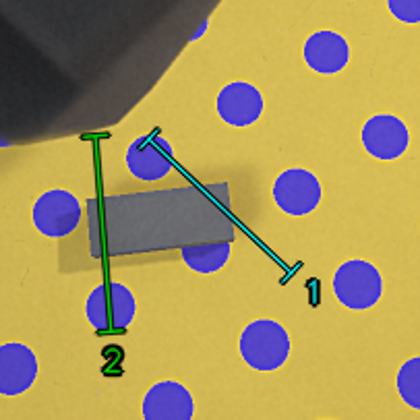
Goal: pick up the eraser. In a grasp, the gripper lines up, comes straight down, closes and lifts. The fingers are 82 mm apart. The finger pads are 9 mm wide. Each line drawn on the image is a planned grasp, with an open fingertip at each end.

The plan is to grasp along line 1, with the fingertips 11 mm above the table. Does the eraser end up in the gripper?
No
